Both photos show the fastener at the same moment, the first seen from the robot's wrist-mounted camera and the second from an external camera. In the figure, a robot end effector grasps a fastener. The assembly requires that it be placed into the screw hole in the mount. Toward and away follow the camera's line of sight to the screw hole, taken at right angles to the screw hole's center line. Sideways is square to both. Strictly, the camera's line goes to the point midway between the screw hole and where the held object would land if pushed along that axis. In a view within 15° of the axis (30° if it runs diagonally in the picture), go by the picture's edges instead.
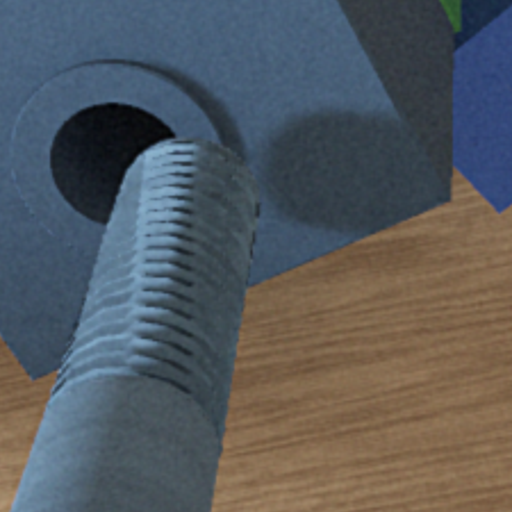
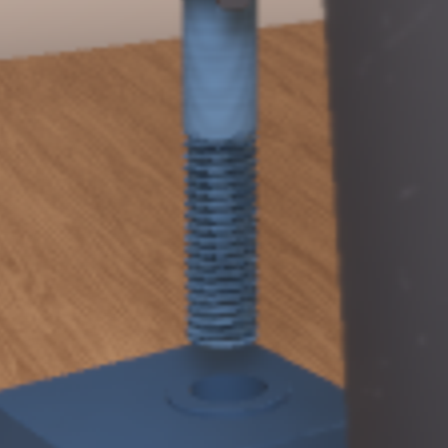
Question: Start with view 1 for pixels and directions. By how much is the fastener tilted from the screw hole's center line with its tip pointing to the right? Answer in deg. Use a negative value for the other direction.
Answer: -3.5
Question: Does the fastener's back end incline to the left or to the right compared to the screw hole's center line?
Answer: right
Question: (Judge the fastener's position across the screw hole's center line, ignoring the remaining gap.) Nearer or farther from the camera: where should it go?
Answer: farther
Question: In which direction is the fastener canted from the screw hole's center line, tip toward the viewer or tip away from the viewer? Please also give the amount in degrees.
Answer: 0.9° toward
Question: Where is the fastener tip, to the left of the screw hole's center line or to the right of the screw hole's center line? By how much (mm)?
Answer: 11.3 mm right
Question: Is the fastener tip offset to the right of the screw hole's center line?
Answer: yes
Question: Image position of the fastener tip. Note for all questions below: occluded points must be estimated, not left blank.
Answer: [192, 195]
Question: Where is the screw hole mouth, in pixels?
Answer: [119, 166]
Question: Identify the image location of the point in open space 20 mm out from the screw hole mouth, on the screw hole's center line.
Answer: [87, 228]
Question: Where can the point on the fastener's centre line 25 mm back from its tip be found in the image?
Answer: [168, 289]
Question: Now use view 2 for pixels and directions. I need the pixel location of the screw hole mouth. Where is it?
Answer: [227, 388]
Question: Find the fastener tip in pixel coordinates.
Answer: [222, 337]
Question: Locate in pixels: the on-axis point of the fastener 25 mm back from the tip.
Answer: [221, 248]
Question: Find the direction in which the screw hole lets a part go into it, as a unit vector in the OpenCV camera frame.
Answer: [0.08, 0.93, 0.35]
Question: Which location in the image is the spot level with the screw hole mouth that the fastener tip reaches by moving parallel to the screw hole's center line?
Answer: [223, 371]
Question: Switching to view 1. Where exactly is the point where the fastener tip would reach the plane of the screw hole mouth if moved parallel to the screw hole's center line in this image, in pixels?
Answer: [203, 166]
